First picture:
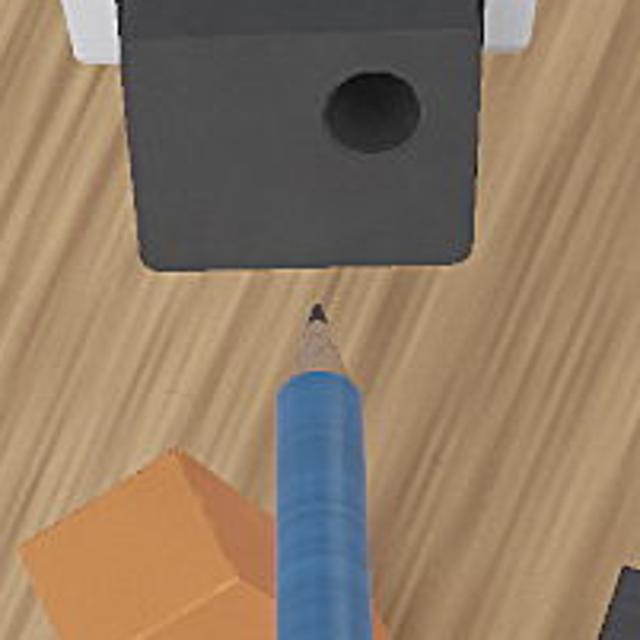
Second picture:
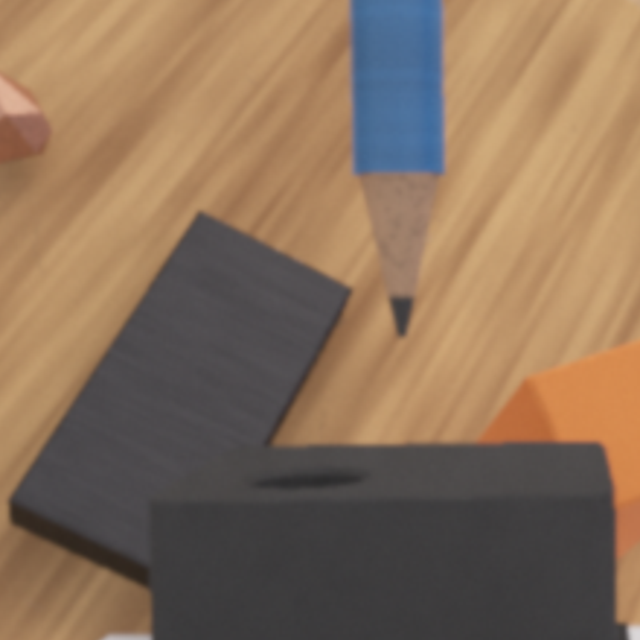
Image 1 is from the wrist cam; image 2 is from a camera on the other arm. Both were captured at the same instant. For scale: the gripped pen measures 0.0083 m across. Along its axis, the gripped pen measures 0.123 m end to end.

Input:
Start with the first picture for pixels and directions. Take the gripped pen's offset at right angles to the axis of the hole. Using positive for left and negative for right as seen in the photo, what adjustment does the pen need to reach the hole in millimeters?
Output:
-6.2 mm

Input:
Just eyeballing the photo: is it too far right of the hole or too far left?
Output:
It's too far left.
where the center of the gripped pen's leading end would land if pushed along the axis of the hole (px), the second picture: [404, 448]
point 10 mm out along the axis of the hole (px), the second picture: [305, 350]
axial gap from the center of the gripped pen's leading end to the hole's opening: 10.1 mm
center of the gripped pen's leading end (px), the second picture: [402, 336]
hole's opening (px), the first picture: [373, 116]
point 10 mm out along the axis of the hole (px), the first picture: [376, 177]
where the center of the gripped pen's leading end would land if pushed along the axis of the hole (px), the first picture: [316, 245]
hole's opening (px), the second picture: [307, 477]
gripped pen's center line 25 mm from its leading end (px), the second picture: [397, 57]
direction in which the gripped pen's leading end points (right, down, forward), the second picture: [0.01, 1.00, 0.03]
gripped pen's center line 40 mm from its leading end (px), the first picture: [323, 601]
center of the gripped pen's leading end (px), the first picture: [317, 307]

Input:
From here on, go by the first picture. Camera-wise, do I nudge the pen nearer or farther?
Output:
nearer

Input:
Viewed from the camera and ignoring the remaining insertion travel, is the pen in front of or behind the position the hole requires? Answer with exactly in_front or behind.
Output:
behind
